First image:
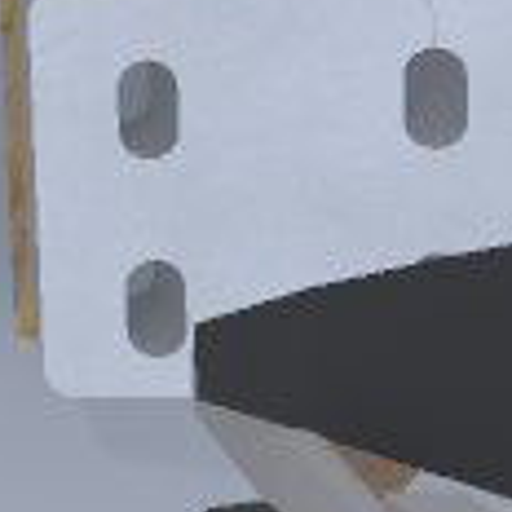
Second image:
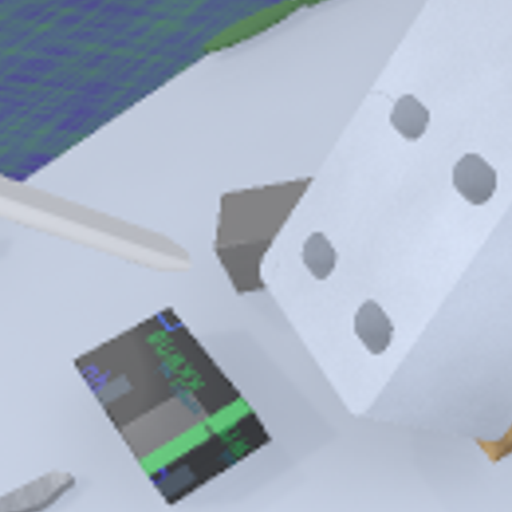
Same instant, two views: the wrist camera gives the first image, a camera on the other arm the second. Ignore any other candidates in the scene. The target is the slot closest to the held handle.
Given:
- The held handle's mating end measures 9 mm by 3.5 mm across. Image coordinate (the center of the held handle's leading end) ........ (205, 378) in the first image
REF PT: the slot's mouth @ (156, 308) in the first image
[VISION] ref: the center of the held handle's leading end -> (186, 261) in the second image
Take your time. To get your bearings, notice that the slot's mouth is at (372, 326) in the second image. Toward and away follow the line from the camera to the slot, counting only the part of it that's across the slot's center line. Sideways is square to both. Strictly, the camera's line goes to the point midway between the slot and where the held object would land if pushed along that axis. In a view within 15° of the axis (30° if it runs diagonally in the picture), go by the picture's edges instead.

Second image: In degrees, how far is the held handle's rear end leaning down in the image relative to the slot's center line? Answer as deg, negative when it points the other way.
-2

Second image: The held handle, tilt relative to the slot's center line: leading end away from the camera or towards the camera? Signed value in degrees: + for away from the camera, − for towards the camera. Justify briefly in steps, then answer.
Leading end at (186, 261)
20 mm back along its center line: (55, 215)
If it were straight, that would be at (61, 223)
The difference has a component of 10.2 px away from the camera
At about 2.85 px/mm, that's 10.2 / 2.85 = 3.6 mm
Its rear end leans asin(3.6 / 20) = 10° that way, so its leading end points towards the camera
=> -10

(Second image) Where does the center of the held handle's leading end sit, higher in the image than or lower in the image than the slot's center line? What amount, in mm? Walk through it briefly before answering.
Leading end at (186, 261), slot at (372, 326)
Gap along the axis ≈ 39.5 mm
Pushed straight in, it lands at (370, 318)
Its miss has a component of 7.3 px up in the image
Scale that way ≈ 5.09 px/mm
Offset = 7.3 / 5.09 = 1.4 mm
=> 1.4 mm higher
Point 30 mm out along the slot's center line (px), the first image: (187, 372)
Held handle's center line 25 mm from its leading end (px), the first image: (231, 404)
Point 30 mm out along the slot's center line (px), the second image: (239, 286)
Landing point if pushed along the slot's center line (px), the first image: (160, 293)

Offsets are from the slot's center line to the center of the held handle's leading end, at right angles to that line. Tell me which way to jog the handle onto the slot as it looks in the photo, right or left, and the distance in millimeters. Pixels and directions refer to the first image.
Left, 1.4 millimeters

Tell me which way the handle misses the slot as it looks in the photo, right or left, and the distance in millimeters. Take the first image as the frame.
Right, 1.4 millimeters
